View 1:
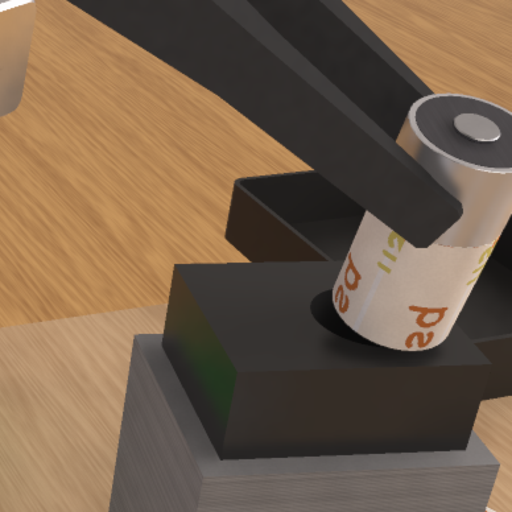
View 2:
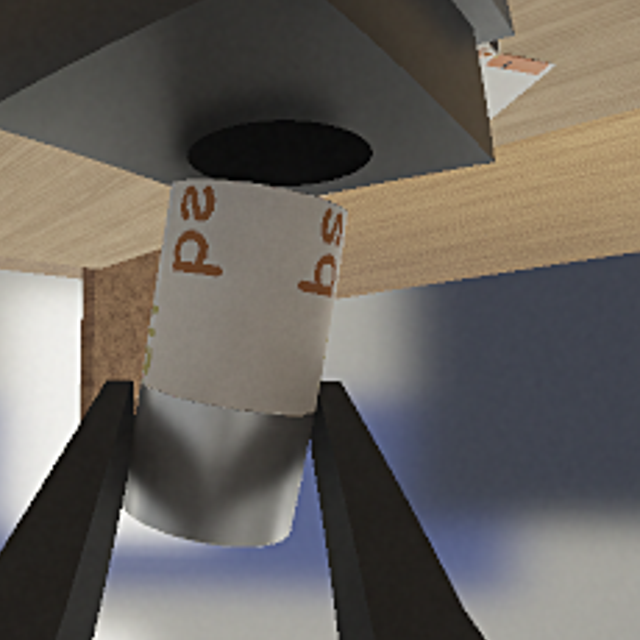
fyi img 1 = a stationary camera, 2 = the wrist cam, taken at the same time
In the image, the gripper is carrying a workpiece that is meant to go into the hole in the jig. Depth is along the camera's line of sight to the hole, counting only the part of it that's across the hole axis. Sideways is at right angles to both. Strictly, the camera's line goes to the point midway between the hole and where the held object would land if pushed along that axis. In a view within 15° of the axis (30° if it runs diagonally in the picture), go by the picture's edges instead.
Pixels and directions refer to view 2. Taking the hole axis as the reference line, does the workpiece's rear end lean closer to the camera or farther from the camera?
Farther
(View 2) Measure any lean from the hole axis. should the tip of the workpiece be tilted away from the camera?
yes
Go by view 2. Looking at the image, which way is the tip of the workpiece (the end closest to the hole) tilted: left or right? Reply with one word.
right
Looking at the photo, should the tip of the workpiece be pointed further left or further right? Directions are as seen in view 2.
It should be pointed further left.
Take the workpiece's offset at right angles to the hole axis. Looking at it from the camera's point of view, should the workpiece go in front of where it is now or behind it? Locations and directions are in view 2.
front
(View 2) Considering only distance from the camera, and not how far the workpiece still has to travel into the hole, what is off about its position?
It is too far from the camera
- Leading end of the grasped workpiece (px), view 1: (390, 309)
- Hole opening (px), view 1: (370, 316)
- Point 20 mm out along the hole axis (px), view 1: (385, 254)
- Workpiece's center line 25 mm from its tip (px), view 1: (422, 241)
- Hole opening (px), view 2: (279, 157)
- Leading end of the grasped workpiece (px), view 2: (259, 197)
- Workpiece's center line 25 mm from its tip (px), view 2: (239, 330)
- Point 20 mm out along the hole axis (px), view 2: (283, 265)
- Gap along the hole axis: 0.59 cm
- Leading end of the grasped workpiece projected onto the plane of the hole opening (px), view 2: (258, 167)
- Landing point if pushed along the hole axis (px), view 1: (385, 327)
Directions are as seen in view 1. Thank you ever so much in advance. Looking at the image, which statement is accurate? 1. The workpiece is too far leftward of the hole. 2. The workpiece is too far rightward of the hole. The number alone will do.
2
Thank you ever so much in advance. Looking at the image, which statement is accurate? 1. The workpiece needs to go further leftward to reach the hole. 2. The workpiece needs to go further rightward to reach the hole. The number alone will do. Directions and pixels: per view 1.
1
